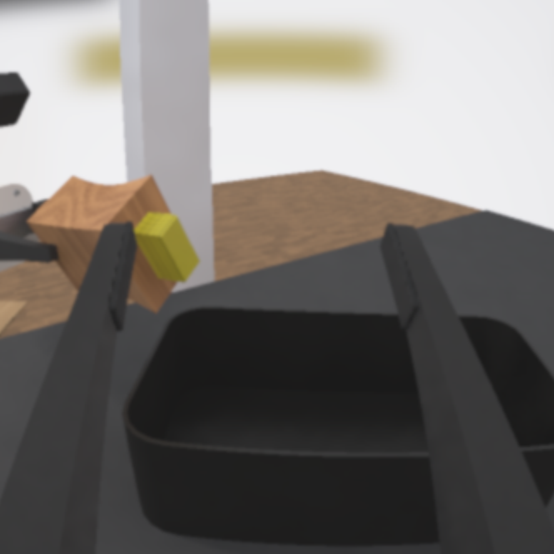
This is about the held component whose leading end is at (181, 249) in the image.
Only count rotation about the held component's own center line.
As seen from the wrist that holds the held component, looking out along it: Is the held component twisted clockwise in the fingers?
yes

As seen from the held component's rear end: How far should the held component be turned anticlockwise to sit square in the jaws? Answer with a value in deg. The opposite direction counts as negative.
27

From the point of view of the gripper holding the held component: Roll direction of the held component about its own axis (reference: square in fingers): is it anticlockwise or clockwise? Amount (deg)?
27° clockwise
